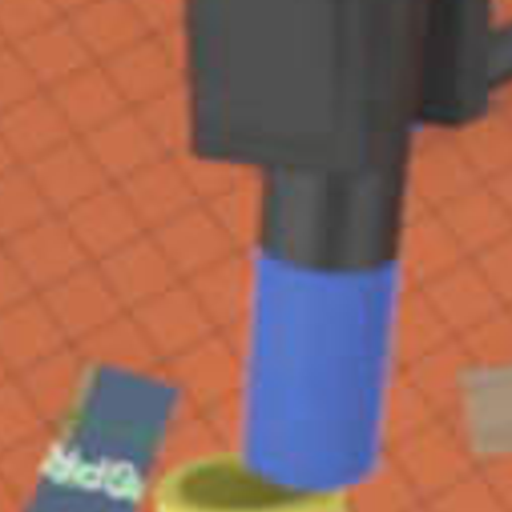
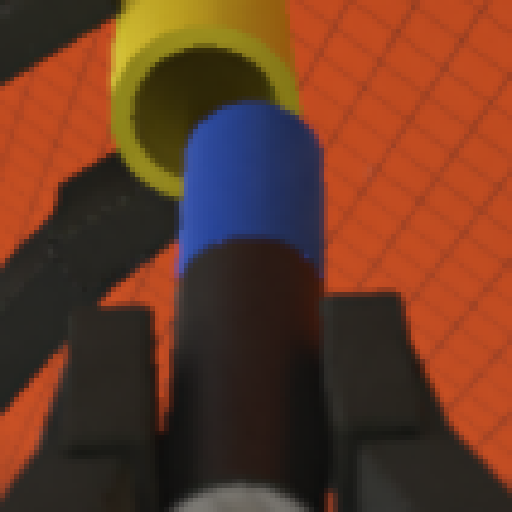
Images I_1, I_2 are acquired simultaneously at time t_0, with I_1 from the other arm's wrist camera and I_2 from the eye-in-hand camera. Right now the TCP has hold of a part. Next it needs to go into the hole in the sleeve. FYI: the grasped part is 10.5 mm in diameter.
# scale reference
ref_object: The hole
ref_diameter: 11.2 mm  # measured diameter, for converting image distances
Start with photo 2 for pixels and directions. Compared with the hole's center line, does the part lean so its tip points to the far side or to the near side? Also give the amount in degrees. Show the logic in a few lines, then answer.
If it were straight, the part would be seen about 22° from end-on
It's seen about 33° from end-on
Its tail end leans 33 - 22 = 11° to the far side, so its tip points to the near side
Answer: 11 deg to the near side
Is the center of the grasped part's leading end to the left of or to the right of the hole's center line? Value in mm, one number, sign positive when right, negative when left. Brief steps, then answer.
Tip at [255, 158], hole at [206, 115]
Gap along the axis ≈ 1.0 mm
Pushed straight in, it lands at [255, 153]
Its miss has a component of 46.6 px right
Scale that way ≈ 13.2 px/mm
Offset = 46.6 / 13.2 = 3.5 mm
Answer: 3.5
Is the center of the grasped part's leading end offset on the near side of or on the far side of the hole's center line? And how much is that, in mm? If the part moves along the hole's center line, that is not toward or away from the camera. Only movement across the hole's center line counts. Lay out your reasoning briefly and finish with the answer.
Photo 2: tip at [255, 158], hole at [206, 115]
Photo 1: tip at [308, 460], hole at [249, 483]
Let g be the gap along the axis, d the offset away from photo 2's camera, and s the offset to the right in photo 2
s ≈ 3.5 mm
In photo 2 it looks 3.4 mm out along the axis: 0.36 g + 0.93 d - 0.03 s = 3.4
In photo 1 it looks 1.5 mm out along the axis: 0.93 g - 0.18 d + 0.32 s = 1.5
Solving: g = 1.1 mm, d = 3.4 mm
Answer: 3.4 mm to the far side
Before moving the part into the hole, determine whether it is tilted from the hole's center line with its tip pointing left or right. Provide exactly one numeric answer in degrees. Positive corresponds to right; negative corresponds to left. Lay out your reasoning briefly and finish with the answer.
Tip at [255, 158]
30 mm back along its center line: [246, 402]
If it were straight, that would be at [269, 333]
The difference has a component of 27.1 px left
At about 15.42 px/mm, that's 27.1 / 15.42 = 1.8 mm
Its tail end leans asin(1.8 / 30) = 3° that way, so its tip points right
Answer: 3
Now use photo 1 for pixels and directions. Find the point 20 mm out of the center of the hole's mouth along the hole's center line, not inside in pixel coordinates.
[231, 230]
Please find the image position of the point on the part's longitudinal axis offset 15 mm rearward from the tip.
[324, 283]
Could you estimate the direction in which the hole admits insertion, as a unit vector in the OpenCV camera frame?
[0.03, 0.90, 0.43]
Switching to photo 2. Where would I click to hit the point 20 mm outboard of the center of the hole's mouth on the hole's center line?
[209, 220]
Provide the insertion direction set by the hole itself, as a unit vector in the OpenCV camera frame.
[-0.09, -0.42, 0.90]
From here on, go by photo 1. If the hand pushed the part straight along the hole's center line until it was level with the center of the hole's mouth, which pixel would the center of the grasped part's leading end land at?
[309, 472]
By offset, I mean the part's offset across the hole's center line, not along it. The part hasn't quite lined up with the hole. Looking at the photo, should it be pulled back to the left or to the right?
It should be pulled back to the left.
